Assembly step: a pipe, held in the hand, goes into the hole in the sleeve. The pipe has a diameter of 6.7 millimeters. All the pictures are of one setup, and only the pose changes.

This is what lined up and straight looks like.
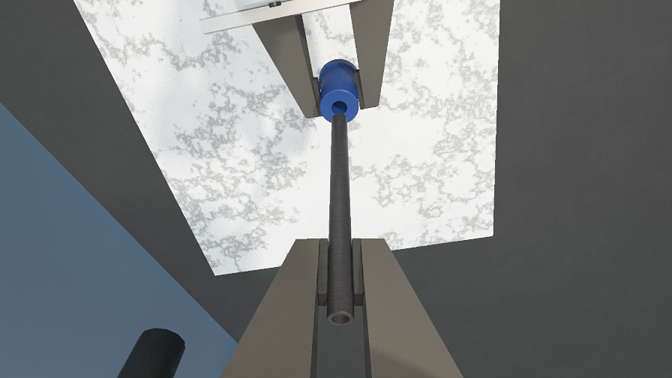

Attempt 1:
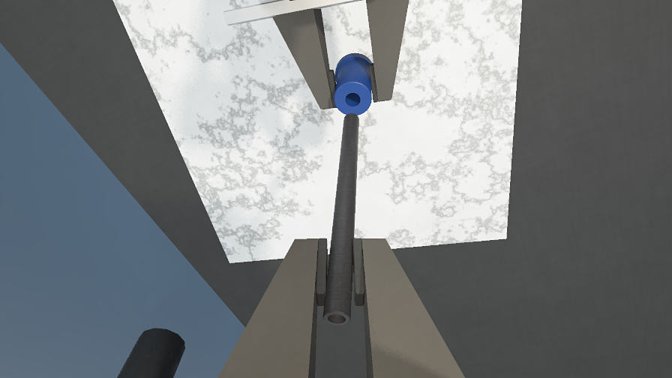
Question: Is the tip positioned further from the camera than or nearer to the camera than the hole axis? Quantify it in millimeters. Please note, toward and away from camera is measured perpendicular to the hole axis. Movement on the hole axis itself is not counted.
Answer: 0 mm

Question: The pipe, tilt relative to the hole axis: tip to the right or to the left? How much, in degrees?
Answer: 0 degrees
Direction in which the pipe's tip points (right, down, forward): [0.07, -0.67, 0.74]

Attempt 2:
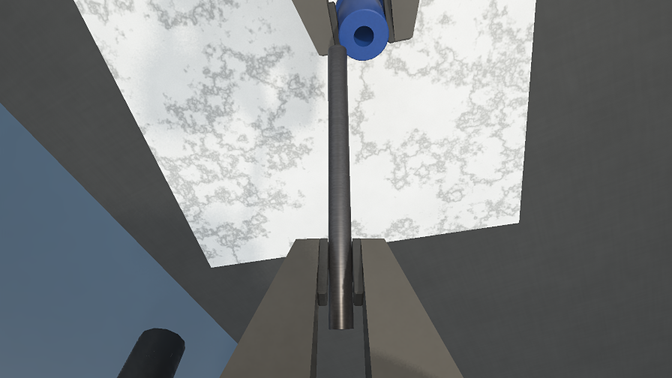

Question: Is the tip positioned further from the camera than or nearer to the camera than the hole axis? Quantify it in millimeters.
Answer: 3 mm further

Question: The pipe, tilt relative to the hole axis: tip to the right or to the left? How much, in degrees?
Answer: 2 degrees right
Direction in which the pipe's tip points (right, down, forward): [-0.01, -0.94, 0.33]

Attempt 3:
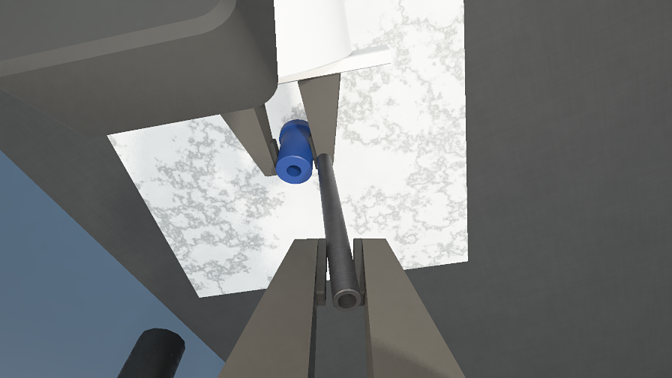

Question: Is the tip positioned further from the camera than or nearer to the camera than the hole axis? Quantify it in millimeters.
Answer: 10 mm nearer

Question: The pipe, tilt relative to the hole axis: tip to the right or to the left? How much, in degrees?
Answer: 3 degrees left
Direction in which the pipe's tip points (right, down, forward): [-0.09, -0.43, 0.90]
